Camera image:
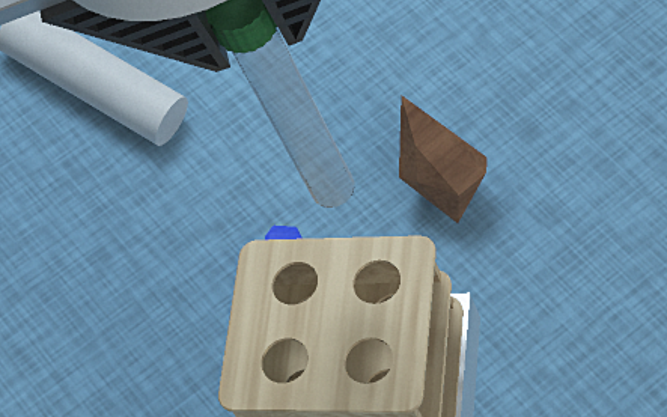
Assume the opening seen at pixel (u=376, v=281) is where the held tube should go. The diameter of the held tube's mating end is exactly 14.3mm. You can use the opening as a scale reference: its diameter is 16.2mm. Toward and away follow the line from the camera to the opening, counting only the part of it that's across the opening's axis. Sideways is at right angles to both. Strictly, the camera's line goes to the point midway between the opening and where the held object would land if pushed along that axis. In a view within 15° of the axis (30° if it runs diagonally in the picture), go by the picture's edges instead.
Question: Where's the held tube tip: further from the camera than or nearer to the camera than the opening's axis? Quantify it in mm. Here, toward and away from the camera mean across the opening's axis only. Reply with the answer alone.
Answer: 15 mm further

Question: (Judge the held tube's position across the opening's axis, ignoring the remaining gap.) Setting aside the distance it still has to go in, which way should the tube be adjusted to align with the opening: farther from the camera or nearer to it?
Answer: Nearer
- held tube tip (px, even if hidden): (333, 189)
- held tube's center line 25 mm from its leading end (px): (312, 149)
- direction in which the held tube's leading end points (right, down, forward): [0.33, 0.51, 0.79]
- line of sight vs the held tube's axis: 33.9°
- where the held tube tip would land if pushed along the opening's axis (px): (363, 245)
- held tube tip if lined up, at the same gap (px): (347, 227)
